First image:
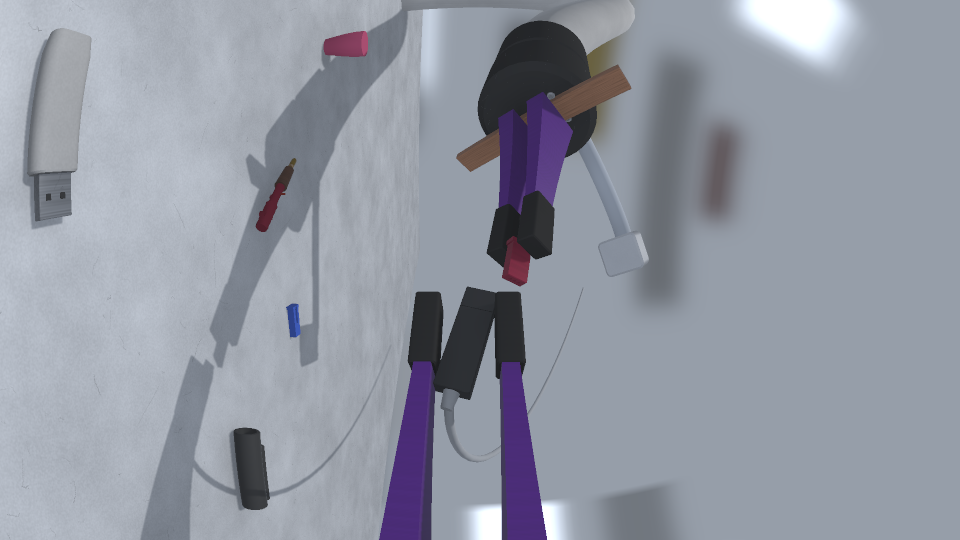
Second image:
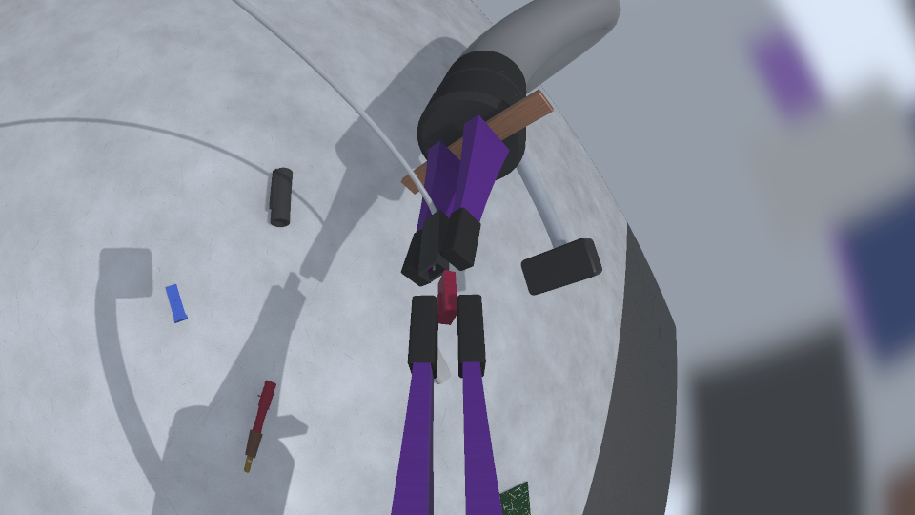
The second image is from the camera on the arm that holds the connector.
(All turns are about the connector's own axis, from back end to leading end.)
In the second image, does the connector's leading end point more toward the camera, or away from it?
Away
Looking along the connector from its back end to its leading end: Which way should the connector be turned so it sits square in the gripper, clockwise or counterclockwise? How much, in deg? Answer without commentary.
18.4° counterclockwise
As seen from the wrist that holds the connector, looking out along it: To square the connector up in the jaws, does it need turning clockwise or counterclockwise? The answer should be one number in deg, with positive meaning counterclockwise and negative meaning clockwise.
18.4
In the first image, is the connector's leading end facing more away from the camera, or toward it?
Toward
